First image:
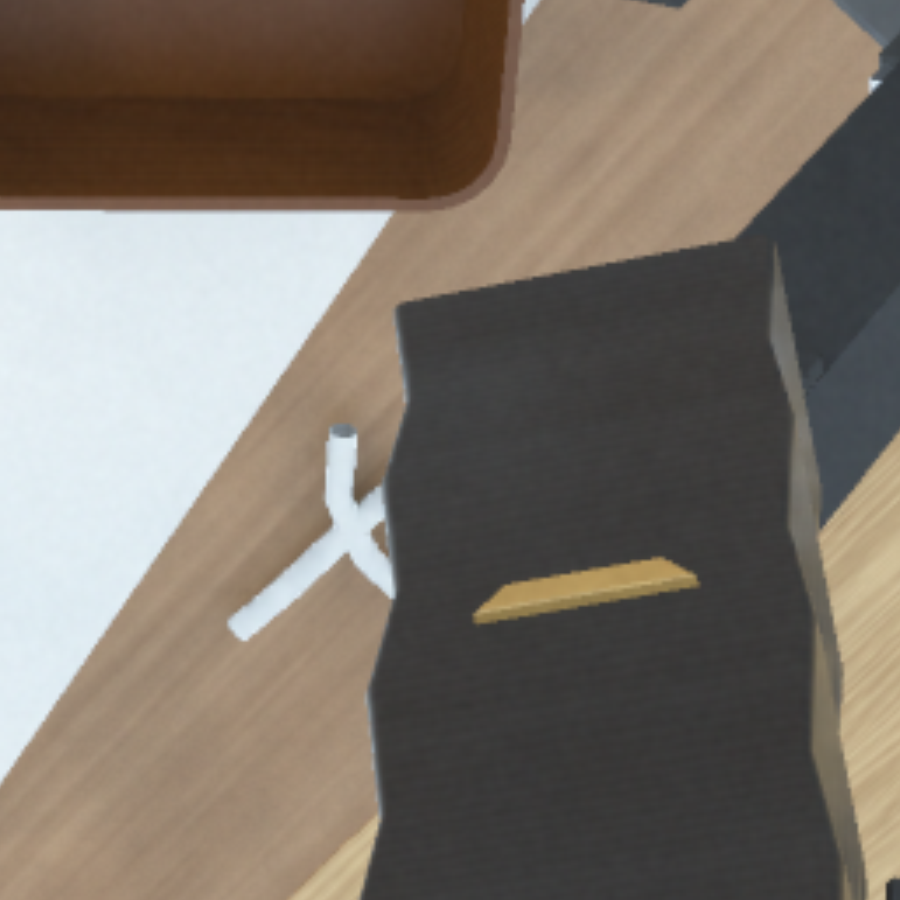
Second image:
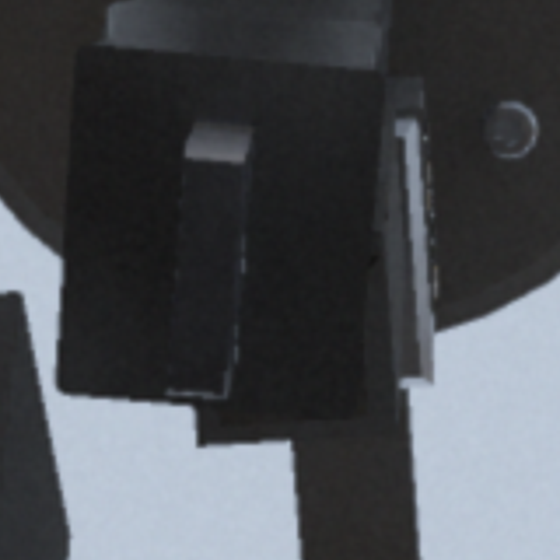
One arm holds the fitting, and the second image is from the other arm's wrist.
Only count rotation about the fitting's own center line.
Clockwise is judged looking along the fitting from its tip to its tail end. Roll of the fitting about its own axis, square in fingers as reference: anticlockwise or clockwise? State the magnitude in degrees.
9° clockwise
